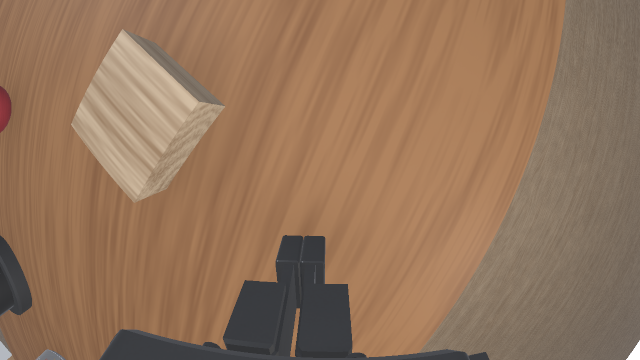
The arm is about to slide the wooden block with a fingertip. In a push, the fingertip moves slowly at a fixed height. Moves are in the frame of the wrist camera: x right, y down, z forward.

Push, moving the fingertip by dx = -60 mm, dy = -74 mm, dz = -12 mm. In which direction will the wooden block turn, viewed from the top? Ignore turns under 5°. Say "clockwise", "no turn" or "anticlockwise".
anticlockwise
